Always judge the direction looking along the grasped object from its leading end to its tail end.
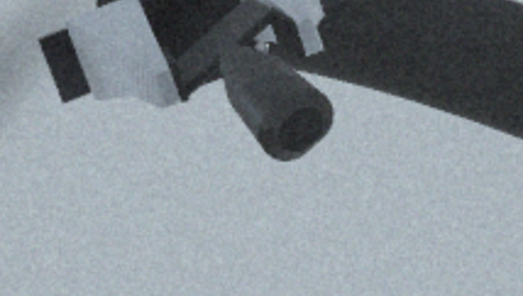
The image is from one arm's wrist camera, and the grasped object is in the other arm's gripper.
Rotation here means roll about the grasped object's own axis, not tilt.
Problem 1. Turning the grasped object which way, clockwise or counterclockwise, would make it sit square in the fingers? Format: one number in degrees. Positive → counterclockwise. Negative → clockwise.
-22
